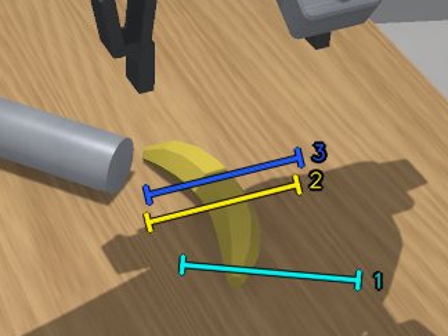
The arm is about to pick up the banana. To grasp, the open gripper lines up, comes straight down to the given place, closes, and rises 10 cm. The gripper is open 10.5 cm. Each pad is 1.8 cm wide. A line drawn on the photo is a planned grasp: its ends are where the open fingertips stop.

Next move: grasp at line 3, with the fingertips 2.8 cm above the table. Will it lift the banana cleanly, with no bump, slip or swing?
No
